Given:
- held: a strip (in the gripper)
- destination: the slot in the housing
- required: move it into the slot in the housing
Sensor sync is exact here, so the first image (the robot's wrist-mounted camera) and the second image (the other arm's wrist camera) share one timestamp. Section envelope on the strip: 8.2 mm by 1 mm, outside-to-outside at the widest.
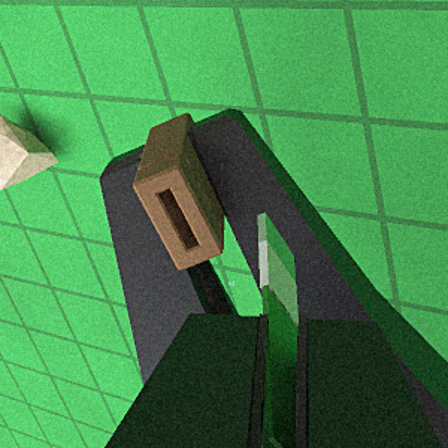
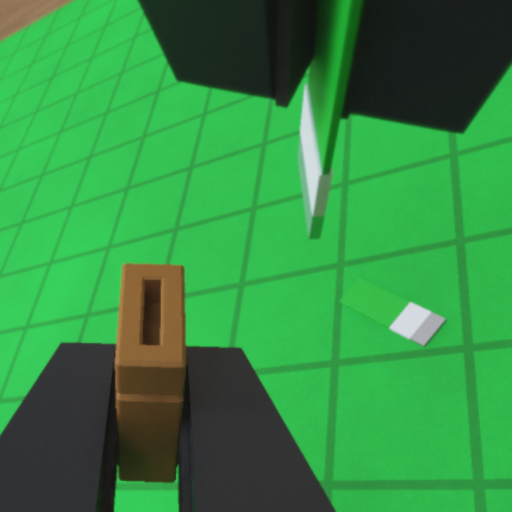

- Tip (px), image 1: [276, 235]
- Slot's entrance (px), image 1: [178, 220]
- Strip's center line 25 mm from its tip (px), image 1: [287, 438]
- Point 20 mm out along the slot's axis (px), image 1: [166, 296]
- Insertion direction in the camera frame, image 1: [-0.04, -0.39, 0.92]
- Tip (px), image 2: [308, 197]
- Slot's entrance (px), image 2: [152, 309]
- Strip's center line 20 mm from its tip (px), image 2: [332, 25]
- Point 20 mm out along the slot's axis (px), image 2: [156, 145]
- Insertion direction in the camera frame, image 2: [-0.01, 0.72, 0.69]
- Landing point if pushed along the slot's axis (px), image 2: [281, 314]
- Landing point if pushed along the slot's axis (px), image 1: [271, 184]

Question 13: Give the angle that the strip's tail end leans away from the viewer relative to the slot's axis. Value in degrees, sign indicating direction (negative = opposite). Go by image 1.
22.6

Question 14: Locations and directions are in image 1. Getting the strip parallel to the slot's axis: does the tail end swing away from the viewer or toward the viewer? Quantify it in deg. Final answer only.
Toward, 22.6°

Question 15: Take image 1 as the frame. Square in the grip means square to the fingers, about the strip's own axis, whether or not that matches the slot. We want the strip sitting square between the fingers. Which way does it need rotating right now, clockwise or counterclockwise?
It needs rotating clockwise, by 24.5°.

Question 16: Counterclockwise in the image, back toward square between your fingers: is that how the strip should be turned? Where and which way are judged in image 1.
No

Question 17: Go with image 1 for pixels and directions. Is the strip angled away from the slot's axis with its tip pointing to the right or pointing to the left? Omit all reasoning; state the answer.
Left

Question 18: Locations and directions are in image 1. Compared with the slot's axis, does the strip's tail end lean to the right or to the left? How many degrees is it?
Right, 1.5°

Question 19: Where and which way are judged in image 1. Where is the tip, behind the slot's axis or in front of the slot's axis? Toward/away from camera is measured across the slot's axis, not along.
In front
